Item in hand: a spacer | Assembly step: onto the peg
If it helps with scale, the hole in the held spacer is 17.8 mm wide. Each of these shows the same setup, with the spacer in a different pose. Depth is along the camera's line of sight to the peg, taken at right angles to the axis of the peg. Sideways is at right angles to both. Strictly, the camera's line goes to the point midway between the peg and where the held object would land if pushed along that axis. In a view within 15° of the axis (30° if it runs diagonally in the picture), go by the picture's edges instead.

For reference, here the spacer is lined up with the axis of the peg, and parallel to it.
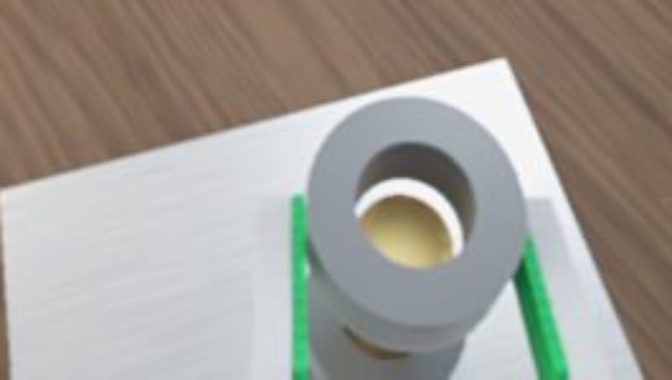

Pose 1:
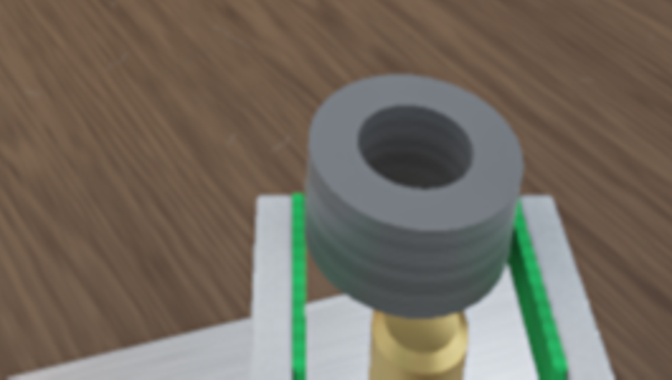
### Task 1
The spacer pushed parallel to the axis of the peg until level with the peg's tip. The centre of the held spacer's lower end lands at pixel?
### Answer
[398, 316]

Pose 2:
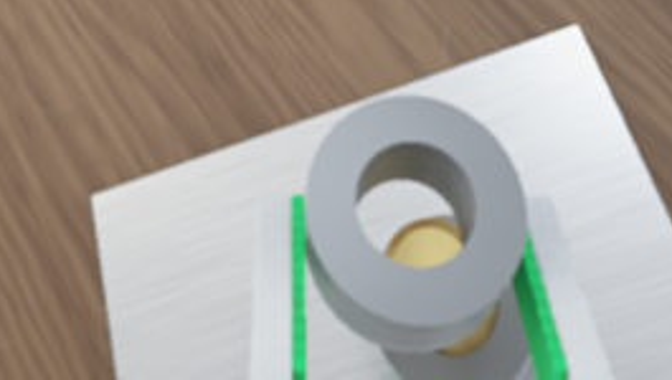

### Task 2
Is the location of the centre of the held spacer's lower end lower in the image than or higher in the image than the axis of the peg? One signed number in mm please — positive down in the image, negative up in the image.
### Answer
-4.4

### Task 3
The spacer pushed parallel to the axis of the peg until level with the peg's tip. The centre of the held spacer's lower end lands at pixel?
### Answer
[408, 241]

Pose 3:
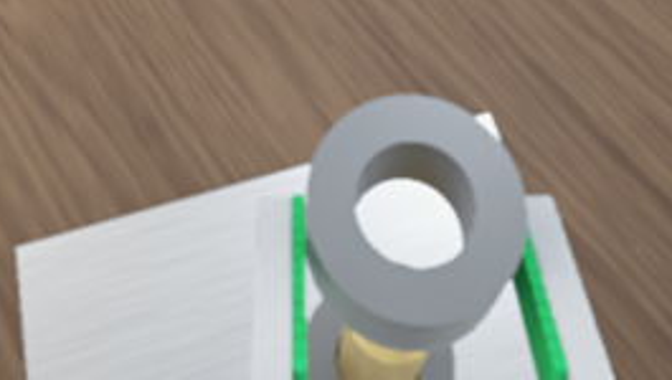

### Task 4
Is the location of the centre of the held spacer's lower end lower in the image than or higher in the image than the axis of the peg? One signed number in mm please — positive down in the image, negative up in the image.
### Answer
-4.2

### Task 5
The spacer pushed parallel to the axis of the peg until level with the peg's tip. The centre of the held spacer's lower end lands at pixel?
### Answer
[392, 282]
